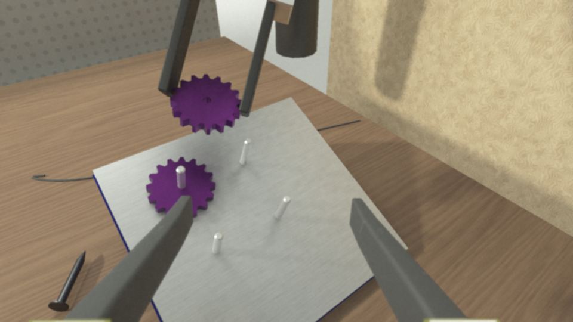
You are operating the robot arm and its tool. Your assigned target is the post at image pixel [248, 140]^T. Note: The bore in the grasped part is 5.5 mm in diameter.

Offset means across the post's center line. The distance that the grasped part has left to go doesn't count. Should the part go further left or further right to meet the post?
right

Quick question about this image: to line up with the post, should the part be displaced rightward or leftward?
It should be displaced rightward.

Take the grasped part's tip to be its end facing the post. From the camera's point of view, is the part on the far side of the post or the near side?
The far side
